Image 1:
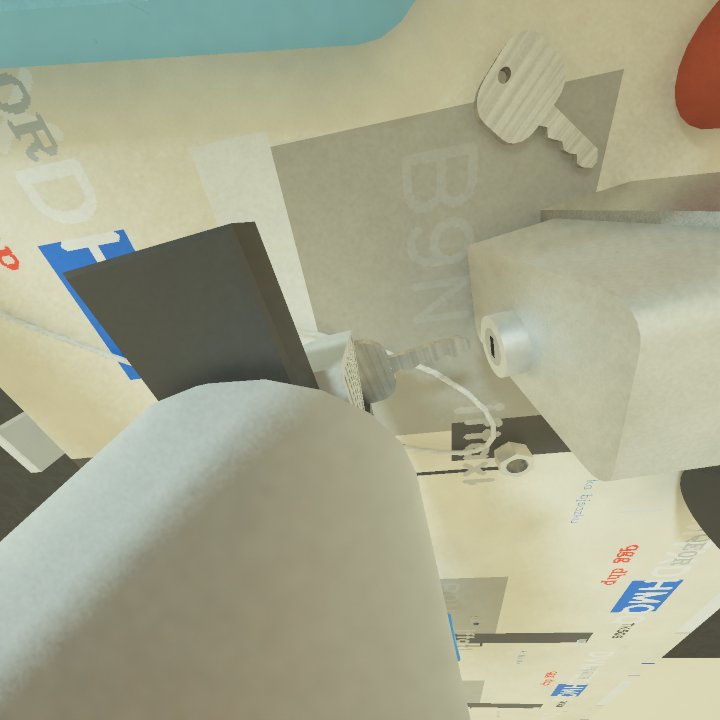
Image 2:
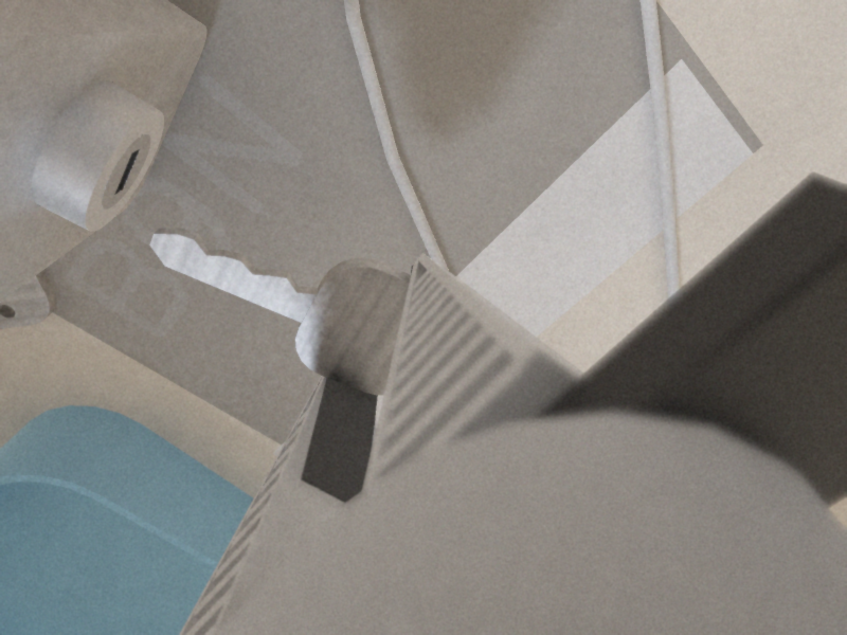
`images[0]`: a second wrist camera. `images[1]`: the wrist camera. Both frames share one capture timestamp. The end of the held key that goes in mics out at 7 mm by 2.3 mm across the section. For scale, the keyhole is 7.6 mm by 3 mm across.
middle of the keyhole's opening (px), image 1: x=492, y=346
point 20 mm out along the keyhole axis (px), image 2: x=249, y=240
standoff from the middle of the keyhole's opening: 7.8 mm
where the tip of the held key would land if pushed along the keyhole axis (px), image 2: x=103, y=209
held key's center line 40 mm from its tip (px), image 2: x=384, y=335

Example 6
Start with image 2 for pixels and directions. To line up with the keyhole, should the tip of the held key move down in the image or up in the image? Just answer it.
up

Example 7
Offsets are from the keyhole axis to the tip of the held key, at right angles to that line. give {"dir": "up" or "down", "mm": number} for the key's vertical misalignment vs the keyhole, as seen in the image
{"dir": "down", "mm": 6.6}
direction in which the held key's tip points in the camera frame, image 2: [-0.86, -0.40, -0.31]
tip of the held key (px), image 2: x=154, y=236

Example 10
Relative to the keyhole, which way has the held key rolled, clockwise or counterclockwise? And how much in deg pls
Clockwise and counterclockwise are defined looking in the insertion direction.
0°
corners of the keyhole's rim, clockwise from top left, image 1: x=489, y=335, x=493, y=338, x=495, y=358, x=491, y=354
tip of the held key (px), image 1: x=469, y=342
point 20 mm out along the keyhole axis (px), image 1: x=431, y=361
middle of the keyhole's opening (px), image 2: x=126, y=171

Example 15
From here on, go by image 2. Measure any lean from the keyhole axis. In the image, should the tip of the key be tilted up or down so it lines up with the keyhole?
up

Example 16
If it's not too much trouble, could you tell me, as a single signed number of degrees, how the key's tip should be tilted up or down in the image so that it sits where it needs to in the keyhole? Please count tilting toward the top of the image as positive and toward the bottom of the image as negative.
+5°
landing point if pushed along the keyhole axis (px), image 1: x=495, y=336
